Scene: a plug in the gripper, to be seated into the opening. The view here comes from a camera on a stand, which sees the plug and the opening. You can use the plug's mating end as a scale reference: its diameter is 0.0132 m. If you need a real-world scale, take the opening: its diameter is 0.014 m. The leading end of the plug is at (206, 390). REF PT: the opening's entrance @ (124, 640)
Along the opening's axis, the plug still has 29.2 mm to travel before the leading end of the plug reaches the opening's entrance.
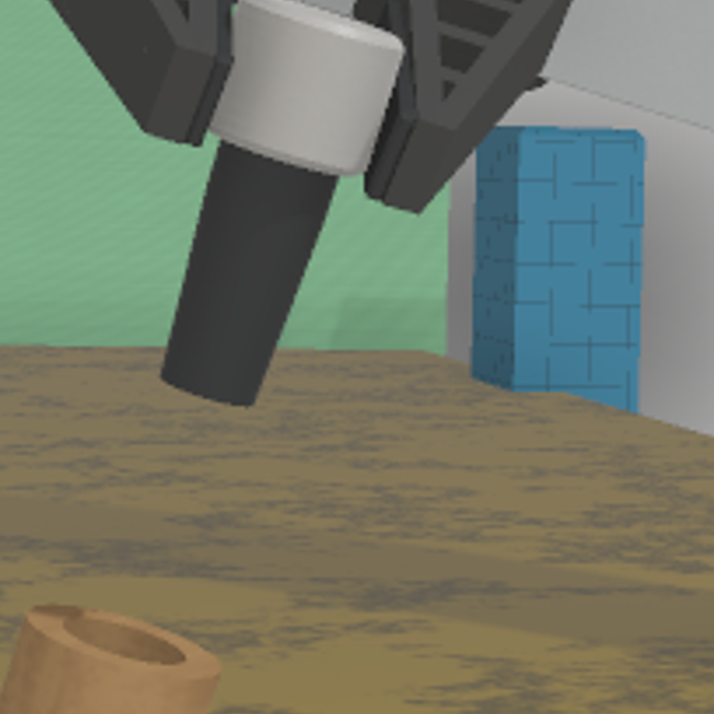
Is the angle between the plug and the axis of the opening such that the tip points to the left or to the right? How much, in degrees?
0°
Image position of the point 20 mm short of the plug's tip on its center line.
(261, 215)
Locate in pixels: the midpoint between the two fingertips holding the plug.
(300, 131)
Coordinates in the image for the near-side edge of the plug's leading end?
(204, 398)
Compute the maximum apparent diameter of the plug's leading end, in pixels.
98
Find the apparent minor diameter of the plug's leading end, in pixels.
16
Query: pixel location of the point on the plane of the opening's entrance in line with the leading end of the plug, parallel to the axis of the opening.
(127, 641)
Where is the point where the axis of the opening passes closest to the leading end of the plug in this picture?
(204, 389)
